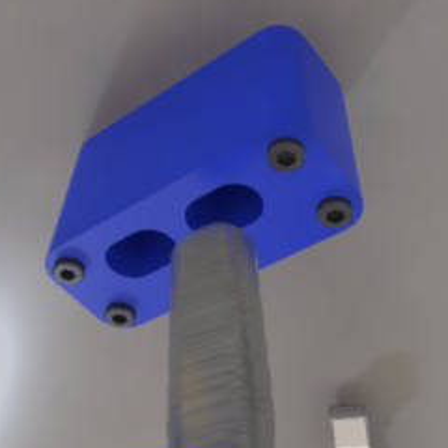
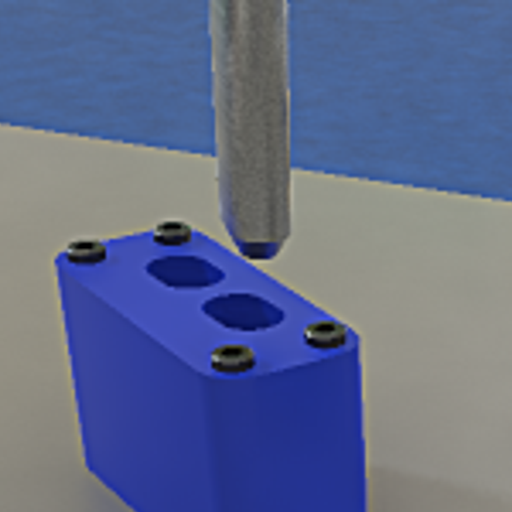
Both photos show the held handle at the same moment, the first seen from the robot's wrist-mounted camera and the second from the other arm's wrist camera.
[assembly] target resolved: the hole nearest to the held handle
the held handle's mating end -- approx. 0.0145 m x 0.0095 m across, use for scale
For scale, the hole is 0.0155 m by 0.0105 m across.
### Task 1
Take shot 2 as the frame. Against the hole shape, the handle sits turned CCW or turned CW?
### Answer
CW
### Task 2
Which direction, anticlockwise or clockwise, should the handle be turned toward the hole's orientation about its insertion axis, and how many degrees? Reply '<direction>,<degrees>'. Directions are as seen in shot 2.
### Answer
anticlockwise,13
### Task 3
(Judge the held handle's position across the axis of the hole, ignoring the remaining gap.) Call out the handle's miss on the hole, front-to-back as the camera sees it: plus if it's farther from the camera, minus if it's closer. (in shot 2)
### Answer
+1.3 mm
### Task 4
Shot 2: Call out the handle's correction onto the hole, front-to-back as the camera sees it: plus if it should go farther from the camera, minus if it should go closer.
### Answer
-1.3 mm
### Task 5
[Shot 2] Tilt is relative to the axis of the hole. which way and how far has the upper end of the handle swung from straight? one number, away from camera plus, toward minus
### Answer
-5°
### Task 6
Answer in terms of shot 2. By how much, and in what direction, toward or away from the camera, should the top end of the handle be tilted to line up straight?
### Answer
5° away from the camera
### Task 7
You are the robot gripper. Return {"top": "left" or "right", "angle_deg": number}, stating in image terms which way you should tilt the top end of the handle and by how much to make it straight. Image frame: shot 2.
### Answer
{"top": "left", "angle_deg": 2}
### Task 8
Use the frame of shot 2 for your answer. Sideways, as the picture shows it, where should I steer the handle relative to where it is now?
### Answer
Further left
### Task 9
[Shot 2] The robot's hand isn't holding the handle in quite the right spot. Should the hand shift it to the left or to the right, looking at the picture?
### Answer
It should shift it to the left.
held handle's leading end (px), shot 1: (212, 237)
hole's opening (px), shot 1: (223, 211)
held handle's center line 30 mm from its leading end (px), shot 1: (218, 382)
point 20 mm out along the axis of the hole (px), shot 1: (220, 294)
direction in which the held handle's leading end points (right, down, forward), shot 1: [0.02, -0.55, 0.84]
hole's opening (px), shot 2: (243, 311)
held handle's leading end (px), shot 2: (256, 247)
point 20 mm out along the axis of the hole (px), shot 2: (232, 182)
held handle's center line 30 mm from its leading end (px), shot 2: (249, 46)
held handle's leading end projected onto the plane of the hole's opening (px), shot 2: (261, 307)
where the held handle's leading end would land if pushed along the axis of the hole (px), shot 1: (214, 200)
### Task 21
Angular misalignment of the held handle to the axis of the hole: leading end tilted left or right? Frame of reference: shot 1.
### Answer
left
